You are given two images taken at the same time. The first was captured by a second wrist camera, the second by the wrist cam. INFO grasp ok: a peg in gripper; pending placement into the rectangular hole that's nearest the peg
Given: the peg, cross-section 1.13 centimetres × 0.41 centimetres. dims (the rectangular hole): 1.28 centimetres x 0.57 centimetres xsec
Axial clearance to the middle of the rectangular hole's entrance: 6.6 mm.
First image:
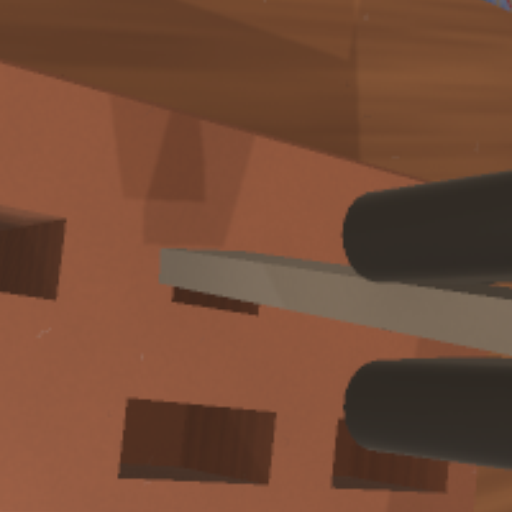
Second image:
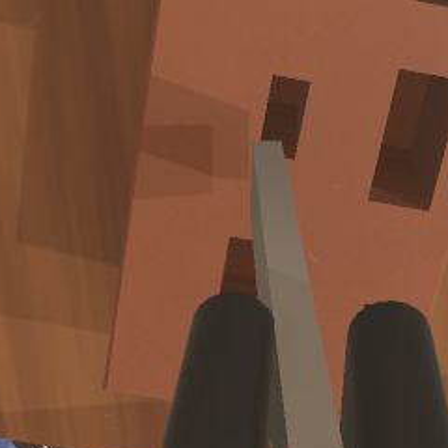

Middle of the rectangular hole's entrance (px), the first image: [218, 287]
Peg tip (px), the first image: [201, 266]
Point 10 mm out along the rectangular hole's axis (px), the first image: [261, 284]
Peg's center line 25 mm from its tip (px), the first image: [321, 286]
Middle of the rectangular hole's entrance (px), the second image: [283, 118]
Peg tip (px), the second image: [265, 175]
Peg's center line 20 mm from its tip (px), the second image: [275, 251]
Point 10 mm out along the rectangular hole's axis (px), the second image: [281, 144]
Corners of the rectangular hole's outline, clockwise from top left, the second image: [272, 74], [310, 81], [294, 160], [257, 153]
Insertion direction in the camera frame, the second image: [0.02, -0.29, 0.96]
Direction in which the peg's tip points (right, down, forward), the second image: [-0.10, -0.31, 0.94]
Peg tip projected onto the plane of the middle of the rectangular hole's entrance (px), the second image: [267, 156]
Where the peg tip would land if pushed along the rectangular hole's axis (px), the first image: [174, 268]
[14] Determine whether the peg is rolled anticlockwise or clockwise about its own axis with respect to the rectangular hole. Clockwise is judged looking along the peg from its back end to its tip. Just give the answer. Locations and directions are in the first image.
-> Anticlockwise
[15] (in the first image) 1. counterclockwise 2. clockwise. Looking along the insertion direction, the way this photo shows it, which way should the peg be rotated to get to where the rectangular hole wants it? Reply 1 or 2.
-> 2
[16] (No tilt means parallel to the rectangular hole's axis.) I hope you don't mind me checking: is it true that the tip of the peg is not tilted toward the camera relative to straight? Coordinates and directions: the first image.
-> Yes
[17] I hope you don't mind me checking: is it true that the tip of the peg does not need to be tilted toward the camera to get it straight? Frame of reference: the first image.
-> No
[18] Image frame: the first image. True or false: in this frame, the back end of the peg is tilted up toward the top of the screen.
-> False
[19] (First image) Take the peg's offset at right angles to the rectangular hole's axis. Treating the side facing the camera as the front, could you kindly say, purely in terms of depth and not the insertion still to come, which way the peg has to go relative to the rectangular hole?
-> Toward the back
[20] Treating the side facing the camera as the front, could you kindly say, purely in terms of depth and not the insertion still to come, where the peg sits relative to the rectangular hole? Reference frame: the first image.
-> In front of it
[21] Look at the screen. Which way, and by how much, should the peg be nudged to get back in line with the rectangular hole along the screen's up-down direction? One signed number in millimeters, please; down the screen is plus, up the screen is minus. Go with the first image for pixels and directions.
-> +3 mm
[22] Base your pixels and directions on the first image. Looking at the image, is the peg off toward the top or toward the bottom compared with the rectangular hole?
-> It's off toward the top of the image.
